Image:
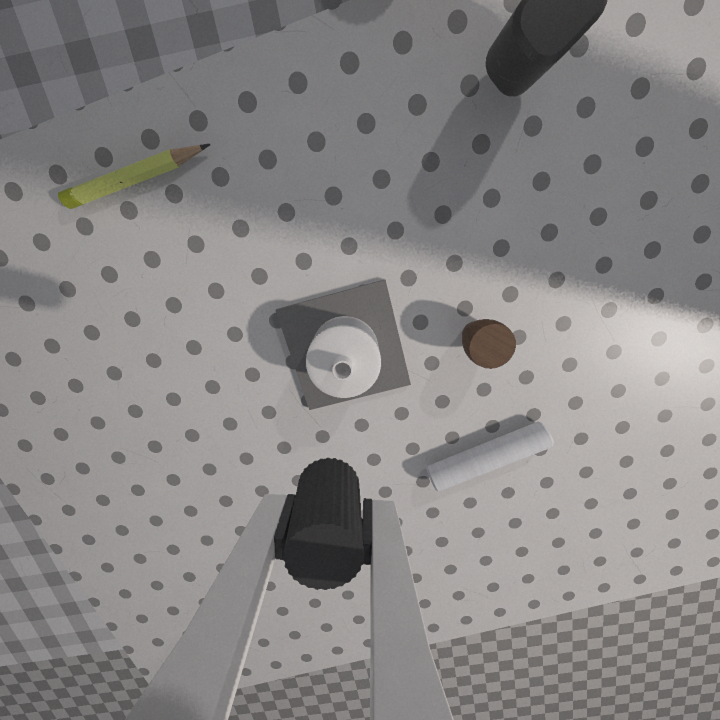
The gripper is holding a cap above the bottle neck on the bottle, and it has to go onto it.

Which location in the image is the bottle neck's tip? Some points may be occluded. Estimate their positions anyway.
(342, 370)

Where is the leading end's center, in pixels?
(328, 484)

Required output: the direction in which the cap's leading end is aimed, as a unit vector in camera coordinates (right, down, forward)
[-0.04, -0.26, 0.96]

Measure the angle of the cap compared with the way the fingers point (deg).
6

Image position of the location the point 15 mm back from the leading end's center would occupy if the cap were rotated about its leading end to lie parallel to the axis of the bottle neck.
(324, 523)

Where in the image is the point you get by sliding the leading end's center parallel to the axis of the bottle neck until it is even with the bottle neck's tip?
(342, 377)

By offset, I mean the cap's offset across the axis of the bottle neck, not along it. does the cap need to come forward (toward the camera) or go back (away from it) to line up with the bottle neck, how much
forward, 4 mm

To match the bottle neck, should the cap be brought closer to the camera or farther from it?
Closer

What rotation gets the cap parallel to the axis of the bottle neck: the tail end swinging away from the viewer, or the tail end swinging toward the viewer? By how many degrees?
2° away

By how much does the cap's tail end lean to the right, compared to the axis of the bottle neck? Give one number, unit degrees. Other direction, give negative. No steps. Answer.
2

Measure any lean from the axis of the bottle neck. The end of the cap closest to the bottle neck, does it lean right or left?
It leans left.
